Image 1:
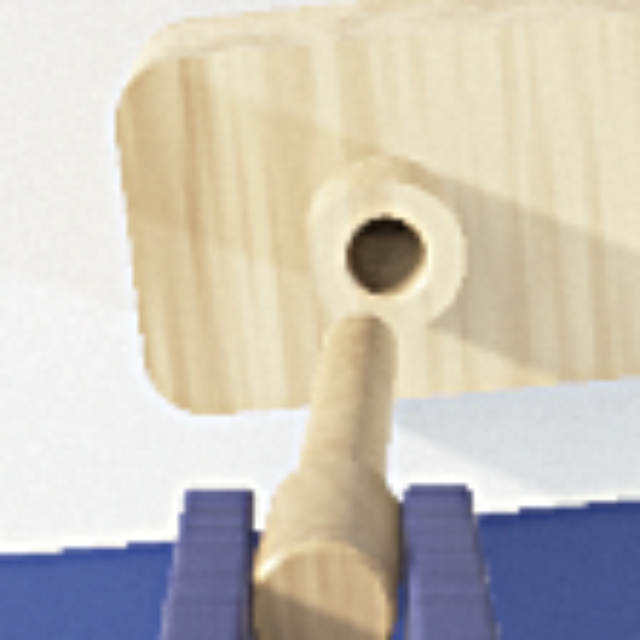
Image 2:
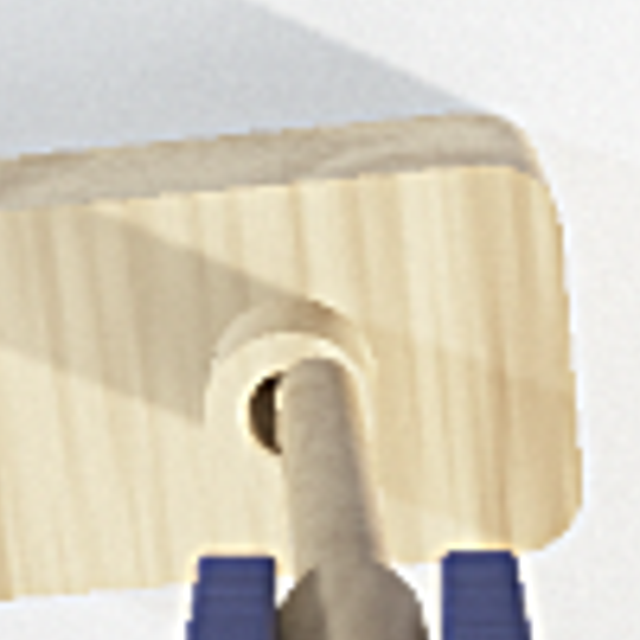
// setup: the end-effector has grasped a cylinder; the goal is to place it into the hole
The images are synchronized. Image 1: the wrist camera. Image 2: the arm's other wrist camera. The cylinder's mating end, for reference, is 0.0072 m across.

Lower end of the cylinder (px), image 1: (360, 349)
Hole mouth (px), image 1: (386, 258)
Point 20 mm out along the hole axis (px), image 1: (392, 319)
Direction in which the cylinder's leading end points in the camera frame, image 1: [0.09, -0.20, 0.98]
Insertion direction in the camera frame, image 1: [0.03, -0.23, 0.97]
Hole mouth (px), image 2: (289, 416)
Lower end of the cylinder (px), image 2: (318, 396)
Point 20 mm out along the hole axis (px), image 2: (284, 494)
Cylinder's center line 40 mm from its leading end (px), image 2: (346, 594)
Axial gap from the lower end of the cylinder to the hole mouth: 11.6 mm
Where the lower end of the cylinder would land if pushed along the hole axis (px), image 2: (319, 356)
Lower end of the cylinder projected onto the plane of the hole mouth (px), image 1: (358, 313)
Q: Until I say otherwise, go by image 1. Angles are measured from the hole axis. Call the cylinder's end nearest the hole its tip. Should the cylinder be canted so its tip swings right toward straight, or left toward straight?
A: Left
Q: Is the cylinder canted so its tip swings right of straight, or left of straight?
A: Right
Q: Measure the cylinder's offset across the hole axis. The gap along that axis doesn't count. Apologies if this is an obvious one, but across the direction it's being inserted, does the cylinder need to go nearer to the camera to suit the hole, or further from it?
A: nearer
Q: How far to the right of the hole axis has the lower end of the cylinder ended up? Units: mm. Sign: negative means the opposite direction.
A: -3.2
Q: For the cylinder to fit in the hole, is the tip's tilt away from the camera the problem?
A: Yes
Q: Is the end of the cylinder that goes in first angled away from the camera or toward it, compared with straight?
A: away
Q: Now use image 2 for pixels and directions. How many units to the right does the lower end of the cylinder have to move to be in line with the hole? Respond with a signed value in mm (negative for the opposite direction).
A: -2.4
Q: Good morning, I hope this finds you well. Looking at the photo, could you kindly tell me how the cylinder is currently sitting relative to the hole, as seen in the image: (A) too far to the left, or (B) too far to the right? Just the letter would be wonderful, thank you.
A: B
